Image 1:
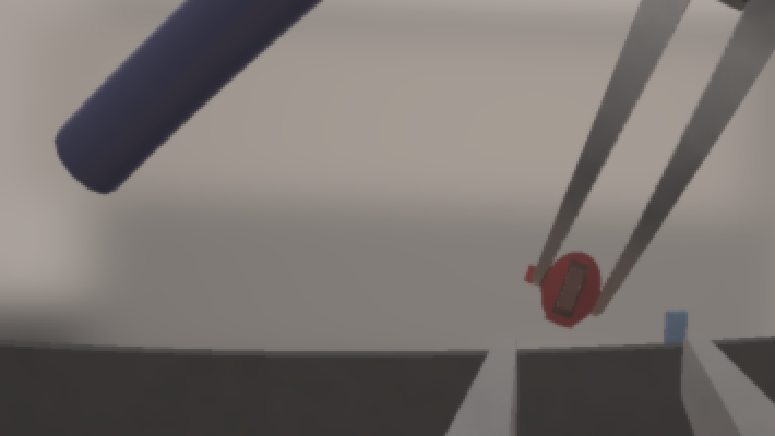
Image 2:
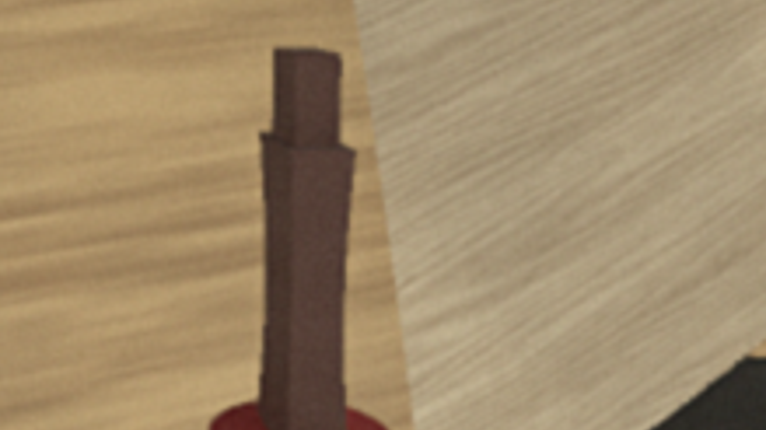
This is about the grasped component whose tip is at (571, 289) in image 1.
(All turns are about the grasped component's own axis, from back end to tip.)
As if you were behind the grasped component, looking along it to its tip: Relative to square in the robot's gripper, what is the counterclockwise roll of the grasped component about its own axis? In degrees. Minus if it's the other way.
-7

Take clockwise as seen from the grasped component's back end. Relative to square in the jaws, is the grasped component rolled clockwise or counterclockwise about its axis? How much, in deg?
clockwise, 7°
